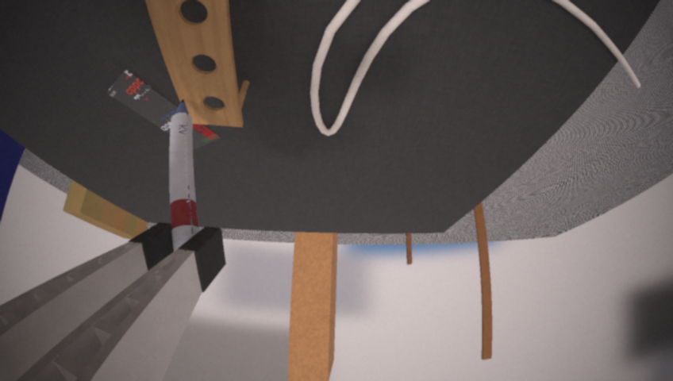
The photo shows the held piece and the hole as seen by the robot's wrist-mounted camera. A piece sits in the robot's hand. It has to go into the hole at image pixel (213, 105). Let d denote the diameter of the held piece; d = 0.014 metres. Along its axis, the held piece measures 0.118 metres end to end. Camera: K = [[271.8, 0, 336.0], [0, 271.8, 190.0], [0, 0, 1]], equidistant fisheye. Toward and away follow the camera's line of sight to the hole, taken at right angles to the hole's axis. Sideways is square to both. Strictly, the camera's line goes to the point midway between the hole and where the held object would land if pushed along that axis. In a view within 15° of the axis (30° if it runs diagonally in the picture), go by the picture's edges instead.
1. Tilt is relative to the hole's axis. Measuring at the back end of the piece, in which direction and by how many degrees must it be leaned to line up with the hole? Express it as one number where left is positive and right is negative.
+15°
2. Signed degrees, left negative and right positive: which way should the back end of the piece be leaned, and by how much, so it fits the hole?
-15°
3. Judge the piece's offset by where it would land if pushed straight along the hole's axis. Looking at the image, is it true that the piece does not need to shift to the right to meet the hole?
No
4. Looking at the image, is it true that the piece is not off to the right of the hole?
Yes
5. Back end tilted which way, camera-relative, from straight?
Toward the camera.
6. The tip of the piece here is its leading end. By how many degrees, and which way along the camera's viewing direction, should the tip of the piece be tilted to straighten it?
12° toward the camera
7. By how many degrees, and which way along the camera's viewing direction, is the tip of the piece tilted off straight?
12° away from the camera
